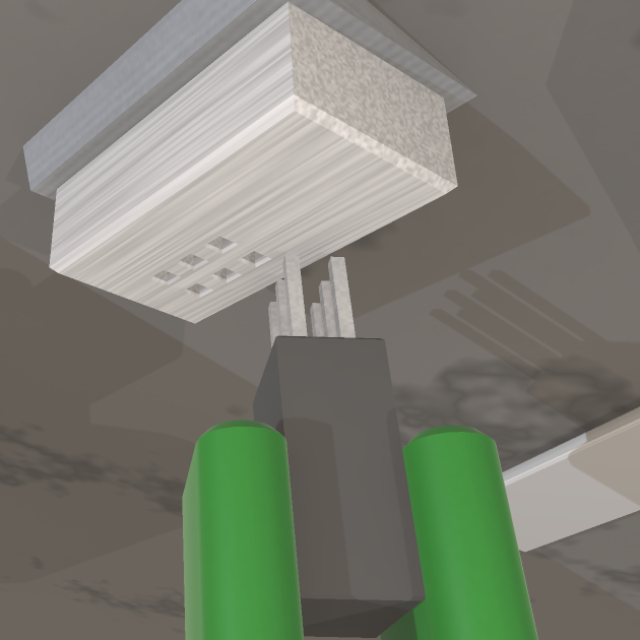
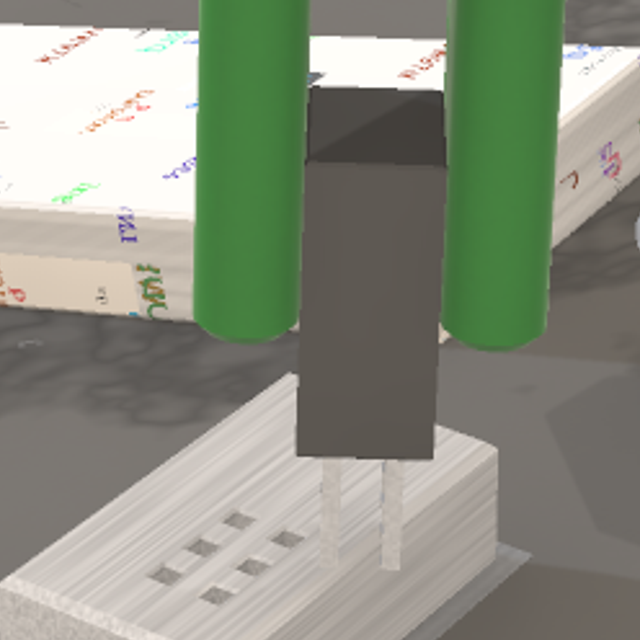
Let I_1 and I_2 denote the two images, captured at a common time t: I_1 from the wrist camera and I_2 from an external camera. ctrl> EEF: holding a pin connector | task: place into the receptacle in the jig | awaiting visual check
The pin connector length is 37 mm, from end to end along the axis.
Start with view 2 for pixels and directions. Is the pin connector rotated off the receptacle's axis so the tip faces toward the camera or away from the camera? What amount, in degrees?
Toward, 3°

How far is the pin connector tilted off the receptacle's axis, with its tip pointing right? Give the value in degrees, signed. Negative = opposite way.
-2

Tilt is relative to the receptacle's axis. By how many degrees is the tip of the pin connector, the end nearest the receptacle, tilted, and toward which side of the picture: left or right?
2° to the left

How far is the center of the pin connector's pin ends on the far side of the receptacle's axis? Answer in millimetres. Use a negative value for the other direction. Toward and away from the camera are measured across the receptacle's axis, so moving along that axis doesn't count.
0.5

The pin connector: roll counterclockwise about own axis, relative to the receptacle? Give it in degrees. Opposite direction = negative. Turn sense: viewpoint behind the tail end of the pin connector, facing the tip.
34

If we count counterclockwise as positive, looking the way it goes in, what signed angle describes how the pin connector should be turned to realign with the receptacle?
-34°
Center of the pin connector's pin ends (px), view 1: (304, 283)
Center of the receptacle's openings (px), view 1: (209, 268)
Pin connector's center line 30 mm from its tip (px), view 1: (333, 543)
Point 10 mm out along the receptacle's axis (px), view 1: (209, 346)
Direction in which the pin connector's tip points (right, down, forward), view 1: [0.02, -0.83, 0.55]
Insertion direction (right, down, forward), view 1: [0.05, -0.86, 0.50]
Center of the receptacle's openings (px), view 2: (227, 554)
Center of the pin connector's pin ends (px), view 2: (359, 533)
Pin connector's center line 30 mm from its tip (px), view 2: (373, 205)
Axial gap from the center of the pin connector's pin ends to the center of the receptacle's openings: 1.7 mm
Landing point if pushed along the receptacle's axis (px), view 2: (359, 550)
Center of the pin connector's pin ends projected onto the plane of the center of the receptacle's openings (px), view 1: (303, 271)

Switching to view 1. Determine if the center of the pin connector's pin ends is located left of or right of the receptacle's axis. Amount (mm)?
Right, 11.0 mm

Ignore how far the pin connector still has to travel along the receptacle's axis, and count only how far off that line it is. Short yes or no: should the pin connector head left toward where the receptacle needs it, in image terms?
Yes
